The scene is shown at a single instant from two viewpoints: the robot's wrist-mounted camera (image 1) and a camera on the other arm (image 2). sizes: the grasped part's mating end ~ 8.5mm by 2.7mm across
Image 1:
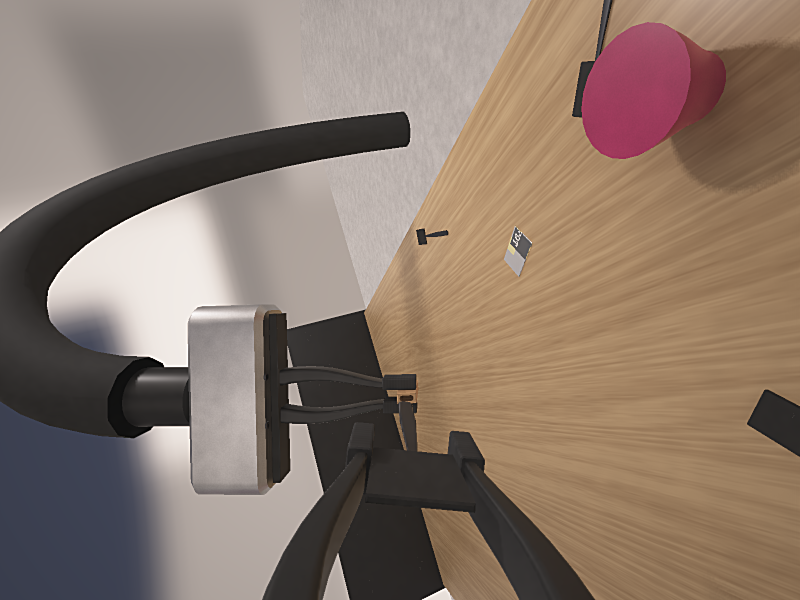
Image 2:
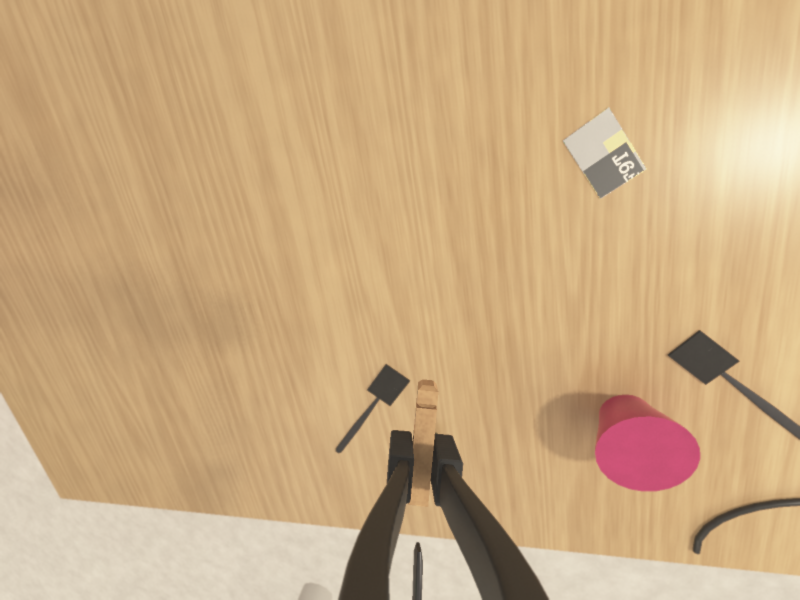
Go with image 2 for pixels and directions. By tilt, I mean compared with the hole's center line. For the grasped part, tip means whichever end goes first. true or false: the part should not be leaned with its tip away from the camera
false
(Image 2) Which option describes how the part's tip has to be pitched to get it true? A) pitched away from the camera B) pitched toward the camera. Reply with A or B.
A
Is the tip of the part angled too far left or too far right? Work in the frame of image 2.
Too far left
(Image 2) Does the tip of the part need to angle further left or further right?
Further right
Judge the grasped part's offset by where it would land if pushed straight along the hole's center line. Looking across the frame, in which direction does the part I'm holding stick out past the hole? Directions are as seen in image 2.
To the right.
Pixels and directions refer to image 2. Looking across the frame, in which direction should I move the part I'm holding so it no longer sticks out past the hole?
To the left.
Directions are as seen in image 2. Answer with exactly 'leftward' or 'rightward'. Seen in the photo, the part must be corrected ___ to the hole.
leftward
